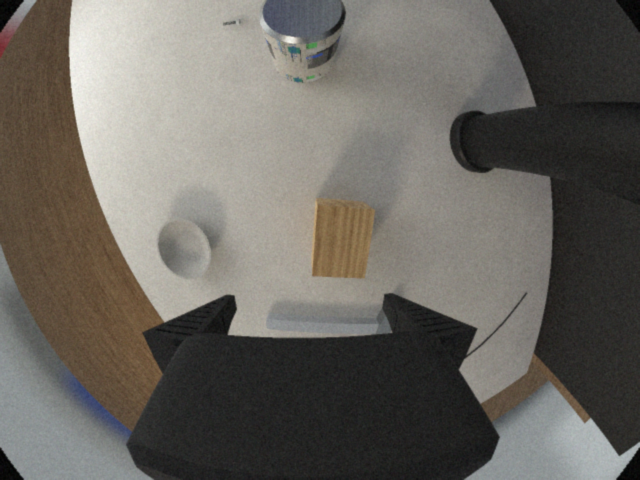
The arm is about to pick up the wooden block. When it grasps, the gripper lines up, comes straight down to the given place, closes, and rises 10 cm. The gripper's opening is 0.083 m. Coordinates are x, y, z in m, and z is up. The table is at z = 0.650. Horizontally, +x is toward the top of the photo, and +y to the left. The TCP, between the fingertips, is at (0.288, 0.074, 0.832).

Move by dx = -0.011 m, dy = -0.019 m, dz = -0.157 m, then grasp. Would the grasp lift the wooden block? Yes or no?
No

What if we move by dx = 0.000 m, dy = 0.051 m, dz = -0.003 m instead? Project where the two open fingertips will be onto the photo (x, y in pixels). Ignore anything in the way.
(164, 294) and (292, 301)

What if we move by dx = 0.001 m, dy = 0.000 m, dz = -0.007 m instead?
(238, 294) and (379, 293)

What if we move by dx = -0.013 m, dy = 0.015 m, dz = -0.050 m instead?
(237, 281) and (343, 281)

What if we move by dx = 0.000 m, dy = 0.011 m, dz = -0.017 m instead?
(226, 287) and (358, 287)
